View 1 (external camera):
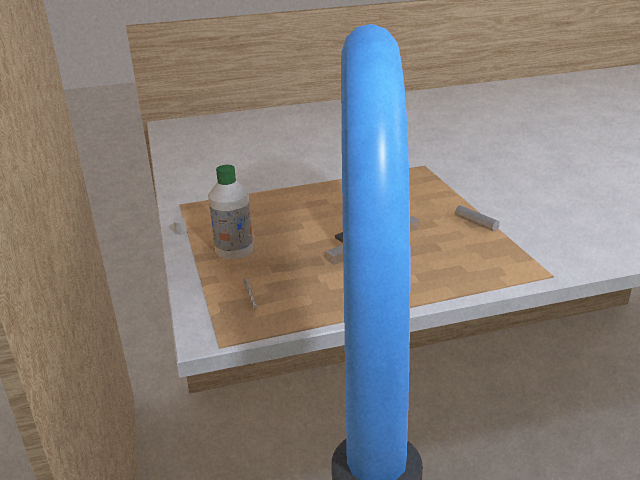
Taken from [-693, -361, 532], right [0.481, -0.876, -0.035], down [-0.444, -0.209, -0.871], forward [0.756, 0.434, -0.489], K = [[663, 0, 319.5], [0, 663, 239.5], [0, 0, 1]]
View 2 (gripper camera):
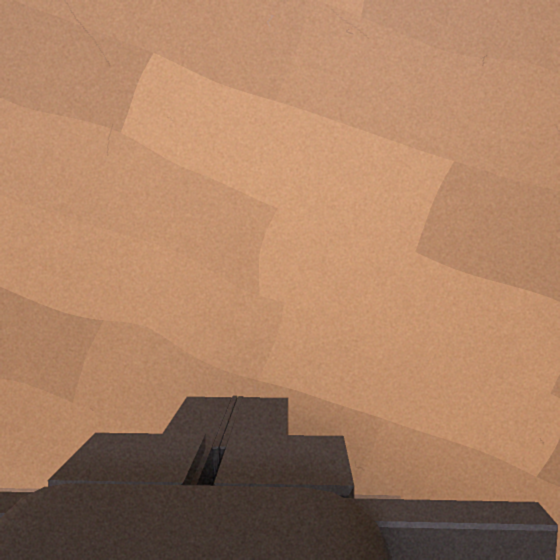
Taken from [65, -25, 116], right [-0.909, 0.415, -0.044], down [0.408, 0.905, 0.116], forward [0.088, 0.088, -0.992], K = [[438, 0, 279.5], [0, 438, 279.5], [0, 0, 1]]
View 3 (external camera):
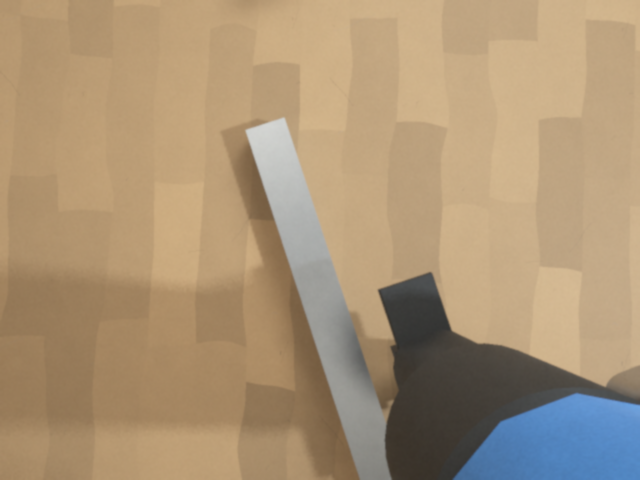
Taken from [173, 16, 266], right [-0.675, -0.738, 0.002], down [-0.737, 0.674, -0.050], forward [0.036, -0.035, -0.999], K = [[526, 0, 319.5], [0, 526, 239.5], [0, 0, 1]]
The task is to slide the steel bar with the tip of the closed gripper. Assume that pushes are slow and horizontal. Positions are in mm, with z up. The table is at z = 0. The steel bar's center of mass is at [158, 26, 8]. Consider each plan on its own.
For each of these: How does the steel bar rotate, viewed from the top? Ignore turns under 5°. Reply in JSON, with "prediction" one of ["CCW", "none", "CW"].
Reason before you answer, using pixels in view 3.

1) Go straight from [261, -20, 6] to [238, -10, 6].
Center of mass: [324, 303]
Path: [253, 88] to [268, 135]
The line of the push goes through the center of mass.
That leaves almost no lever to turn it.
Answer: {"prediction": "none"}

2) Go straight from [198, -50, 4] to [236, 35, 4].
Center of mass: [324, 303]
Path: [380, 140] to [205, 198]
Looking along the push, its line passes 68 mm right of the center of mass.
Pushing on the right turns it counterclockwise.
Answer: {"prediction": "CCW"}
